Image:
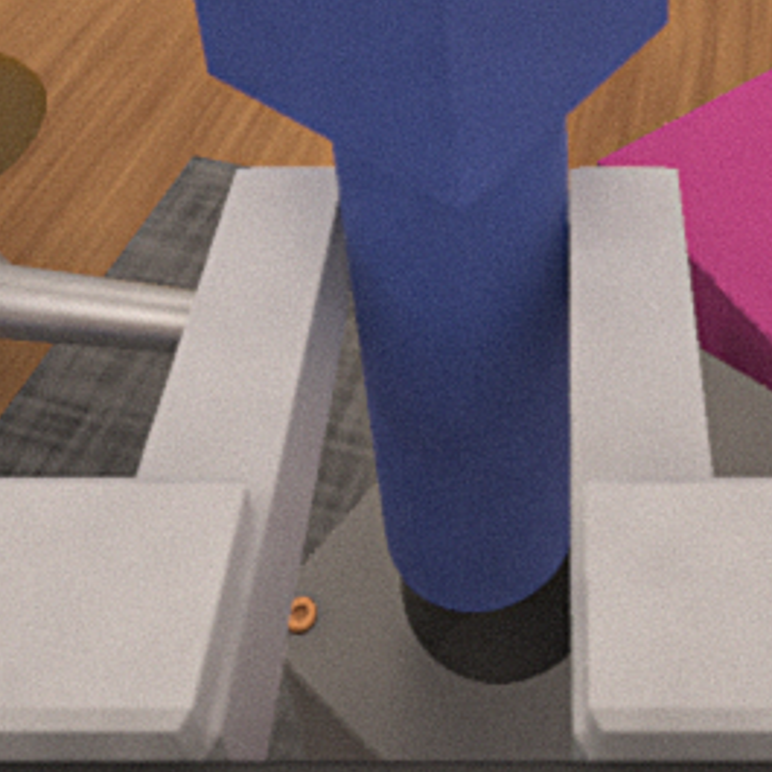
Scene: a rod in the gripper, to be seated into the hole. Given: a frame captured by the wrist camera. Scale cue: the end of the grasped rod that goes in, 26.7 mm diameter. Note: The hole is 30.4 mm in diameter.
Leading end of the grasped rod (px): (481, 510)
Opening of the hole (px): (503, 565)
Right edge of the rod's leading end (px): (575, 498)
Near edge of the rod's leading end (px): (486, 610)
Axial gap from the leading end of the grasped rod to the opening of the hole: 16.6 mm
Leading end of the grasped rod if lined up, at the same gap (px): (499, 500)
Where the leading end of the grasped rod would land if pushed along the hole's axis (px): (485, 576)
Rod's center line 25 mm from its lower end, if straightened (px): (473, 398)
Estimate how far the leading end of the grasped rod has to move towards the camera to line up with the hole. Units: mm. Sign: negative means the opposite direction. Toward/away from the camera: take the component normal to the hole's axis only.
-1.1
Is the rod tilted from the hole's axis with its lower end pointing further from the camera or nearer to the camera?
Nearer
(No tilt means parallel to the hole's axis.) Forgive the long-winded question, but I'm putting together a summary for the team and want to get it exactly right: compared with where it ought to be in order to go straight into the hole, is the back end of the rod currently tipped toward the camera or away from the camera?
Away
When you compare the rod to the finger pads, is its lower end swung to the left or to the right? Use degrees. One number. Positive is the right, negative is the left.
1
